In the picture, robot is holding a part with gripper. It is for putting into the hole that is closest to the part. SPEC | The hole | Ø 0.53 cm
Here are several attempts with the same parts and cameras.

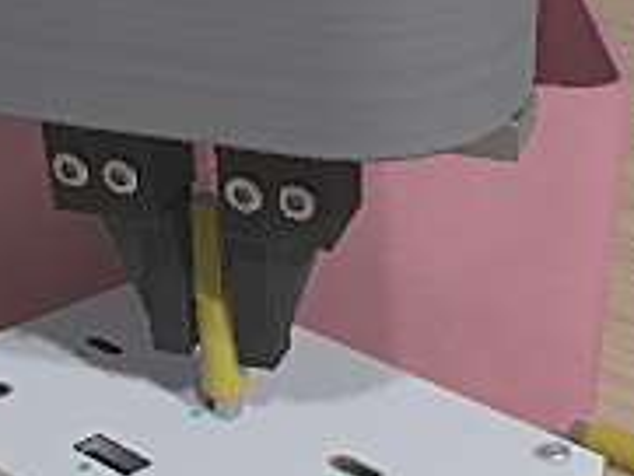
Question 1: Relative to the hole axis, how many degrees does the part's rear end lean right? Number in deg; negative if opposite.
-3.0
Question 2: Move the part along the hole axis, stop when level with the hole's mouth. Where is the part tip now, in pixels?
(228, 414)
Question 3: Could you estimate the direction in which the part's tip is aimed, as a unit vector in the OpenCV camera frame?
[0.04, 0.88, 0.48]

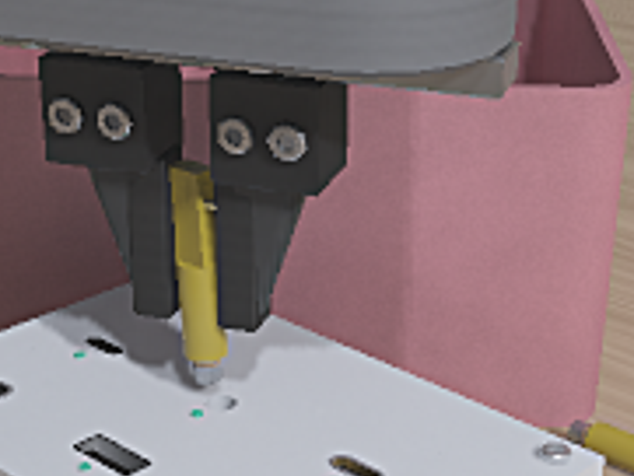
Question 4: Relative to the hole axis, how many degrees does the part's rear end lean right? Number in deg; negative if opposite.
-2.4
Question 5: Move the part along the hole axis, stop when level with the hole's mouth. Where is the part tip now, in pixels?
(209, 395)
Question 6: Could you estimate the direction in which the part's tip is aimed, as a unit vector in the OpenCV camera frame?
[0.03, 0.88, 0.48]

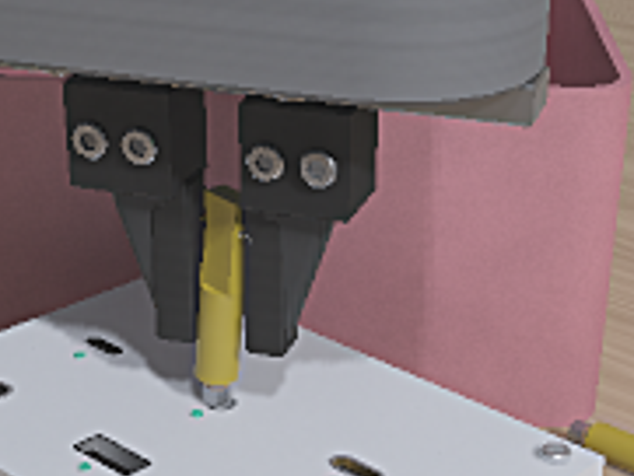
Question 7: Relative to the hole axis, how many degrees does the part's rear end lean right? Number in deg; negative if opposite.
5.3
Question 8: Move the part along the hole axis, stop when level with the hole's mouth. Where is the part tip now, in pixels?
(214, 401)
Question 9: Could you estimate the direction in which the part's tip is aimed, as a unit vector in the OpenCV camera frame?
[-0.11, 0.84, 0.52]

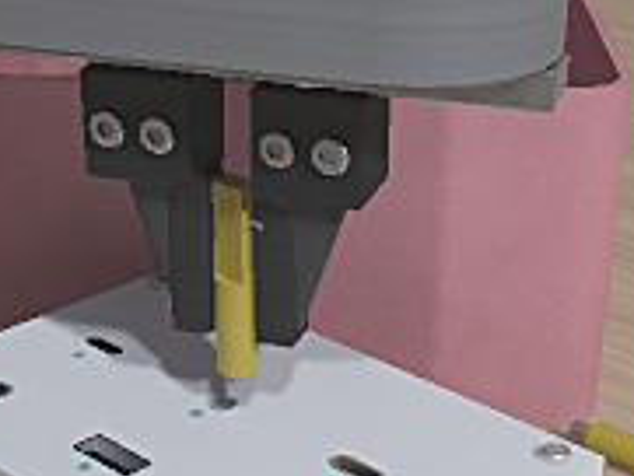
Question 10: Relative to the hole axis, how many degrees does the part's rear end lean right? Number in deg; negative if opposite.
0.2
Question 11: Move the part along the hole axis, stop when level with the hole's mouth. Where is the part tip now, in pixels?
(239, 407)
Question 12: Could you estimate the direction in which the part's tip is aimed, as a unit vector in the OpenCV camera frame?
[-0.02, 0.86, 0.51]

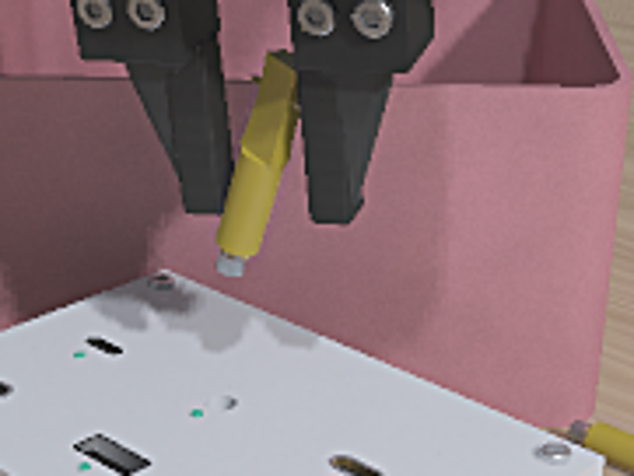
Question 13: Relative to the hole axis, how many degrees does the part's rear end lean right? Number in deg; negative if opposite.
15.6
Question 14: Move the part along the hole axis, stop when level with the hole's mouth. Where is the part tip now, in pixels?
(232, 390)
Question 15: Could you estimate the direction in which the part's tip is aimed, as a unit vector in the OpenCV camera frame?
[-0.30, 0.78, 0.56]

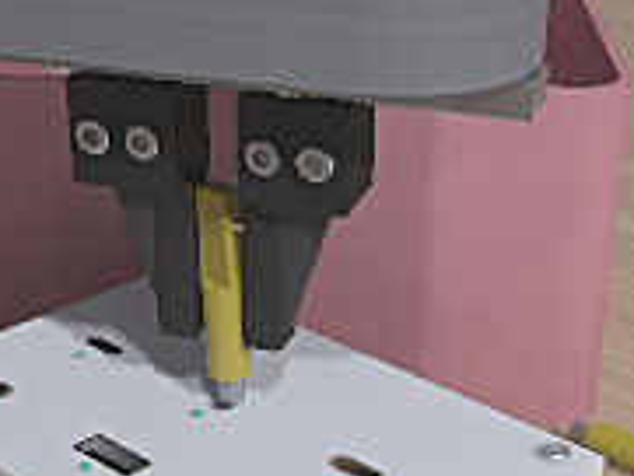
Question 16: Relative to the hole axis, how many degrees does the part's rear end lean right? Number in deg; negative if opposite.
-2.0
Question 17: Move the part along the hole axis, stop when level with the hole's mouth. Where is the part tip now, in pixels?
(232, 401)
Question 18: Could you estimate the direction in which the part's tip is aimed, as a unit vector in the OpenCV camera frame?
[0.02, 0.87, 0.49]

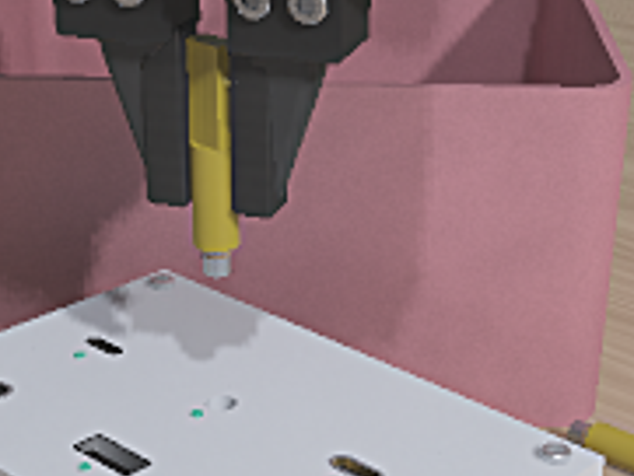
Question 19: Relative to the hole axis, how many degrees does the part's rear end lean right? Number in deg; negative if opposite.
0.0
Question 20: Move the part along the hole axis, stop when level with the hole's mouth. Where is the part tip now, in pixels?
(221, 403)
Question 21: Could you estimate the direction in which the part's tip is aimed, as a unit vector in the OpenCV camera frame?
[-0.02, 0.87, 0.49]

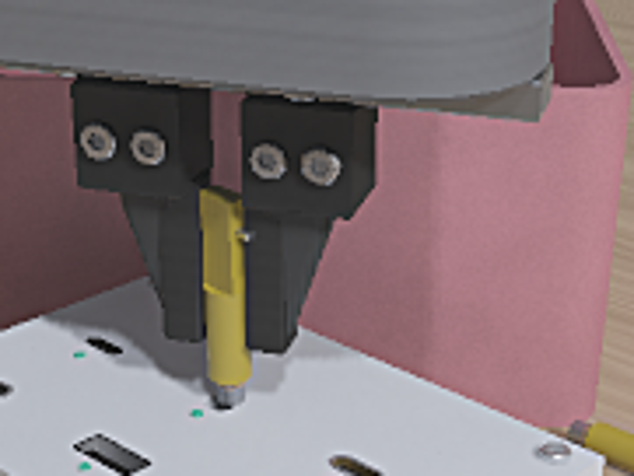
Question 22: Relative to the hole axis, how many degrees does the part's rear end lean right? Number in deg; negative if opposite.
-0.8
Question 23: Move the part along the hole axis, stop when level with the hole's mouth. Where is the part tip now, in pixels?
(231, 400)
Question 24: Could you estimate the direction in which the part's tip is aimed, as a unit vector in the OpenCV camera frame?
[-0.01, 0.84, 0.54]
